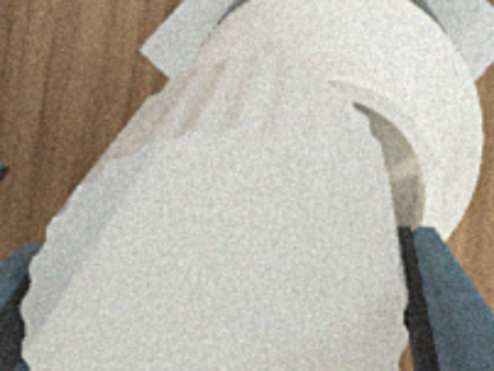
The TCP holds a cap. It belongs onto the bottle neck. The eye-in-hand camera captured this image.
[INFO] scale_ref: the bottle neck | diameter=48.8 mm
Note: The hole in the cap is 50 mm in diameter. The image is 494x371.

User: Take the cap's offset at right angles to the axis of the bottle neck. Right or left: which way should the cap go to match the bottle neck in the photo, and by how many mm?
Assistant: Right, 15.1 mm
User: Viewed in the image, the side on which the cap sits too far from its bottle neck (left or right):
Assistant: Left
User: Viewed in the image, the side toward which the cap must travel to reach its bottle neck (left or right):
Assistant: Right
